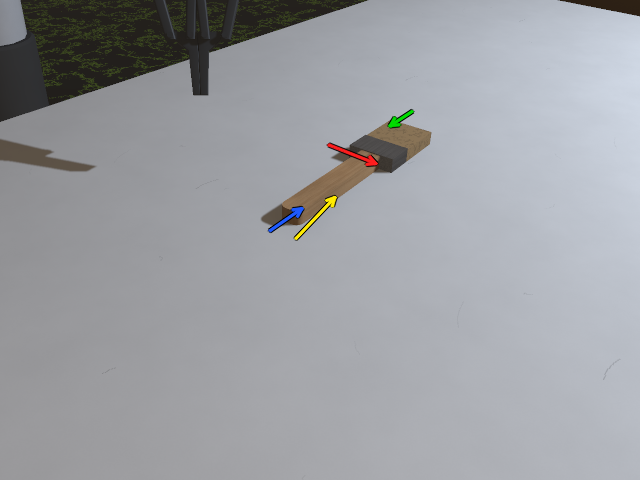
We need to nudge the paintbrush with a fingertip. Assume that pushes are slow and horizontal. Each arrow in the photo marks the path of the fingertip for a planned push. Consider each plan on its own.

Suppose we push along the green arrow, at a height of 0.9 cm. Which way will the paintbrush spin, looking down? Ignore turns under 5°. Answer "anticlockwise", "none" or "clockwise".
none

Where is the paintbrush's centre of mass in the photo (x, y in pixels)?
(367, 160)

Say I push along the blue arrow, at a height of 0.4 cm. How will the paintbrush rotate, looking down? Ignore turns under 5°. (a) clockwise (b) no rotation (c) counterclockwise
b
